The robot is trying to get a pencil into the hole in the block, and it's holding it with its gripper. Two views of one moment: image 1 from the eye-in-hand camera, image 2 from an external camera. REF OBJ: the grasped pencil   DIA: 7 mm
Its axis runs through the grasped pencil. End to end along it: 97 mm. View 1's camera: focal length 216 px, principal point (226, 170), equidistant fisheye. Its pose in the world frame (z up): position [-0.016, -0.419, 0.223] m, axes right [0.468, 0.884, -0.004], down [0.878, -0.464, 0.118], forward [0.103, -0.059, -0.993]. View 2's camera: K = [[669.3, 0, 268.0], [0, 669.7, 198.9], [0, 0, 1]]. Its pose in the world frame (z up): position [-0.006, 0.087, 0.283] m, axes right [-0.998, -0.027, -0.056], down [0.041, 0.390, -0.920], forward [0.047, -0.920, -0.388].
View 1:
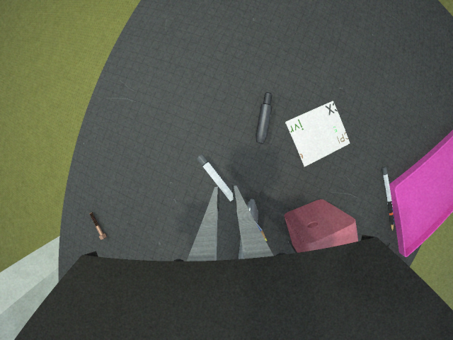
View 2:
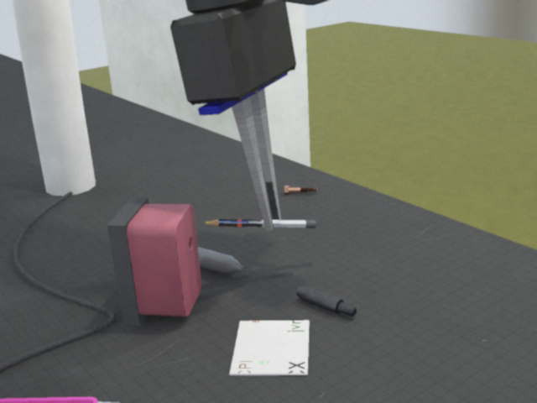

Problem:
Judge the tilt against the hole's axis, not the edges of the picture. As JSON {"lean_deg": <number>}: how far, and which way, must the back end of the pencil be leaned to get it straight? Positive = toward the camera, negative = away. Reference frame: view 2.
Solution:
{"lean_deg": 21}
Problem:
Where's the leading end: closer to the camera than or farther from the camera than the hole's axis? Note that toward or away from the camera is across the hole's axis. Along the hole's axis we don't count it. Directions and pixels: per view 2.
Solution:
farther
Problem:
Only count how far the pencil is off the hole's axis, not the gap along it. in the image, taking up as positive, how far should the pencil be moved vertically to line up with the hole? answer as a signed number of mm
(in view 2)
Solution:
-17 mm
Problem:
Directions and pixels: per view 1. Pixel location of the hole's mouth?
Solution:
(312, 224)
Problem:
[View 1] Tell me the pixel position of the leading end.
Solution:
(266, 240)
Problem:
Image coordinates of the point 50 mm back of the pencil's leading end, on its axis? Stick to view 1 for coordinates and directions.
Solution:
(232, 197)
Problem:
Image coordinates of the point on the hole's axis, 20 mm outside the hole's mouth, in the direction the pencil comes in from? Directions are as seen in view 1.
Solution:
(307, 204)
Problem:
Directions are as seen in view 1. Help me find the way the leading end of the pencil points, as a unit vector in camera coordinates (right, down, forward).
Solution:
[0.62, 0.78, -0.06]
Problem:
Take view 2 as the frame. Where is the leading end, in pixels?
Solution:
(205, 222)
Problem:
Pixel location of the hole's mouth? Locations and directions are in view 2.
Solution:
(190, 243)
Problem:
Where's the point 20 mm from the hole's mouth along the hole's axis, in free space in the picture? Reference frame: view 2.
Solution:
(215, 243)
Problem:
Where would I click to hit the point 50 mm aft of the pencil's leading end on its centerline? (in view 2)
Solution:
(263, 223)
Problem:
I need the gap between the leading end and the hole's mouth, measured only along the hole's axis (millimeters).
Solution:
0 mm
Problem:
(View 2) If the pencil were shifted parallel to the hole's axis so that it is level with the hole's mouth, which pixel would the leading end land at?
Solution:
(204, 222)
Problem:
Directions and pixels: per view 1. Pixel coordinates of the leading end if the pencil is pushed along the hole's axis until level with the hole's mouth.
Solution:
(266, 241)
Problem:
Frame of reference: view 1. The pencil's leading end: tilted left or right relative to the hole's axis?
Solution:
right
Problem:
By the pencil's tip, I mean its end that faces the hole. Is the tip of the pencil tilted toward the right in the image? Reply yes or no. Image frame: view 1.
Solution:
yes
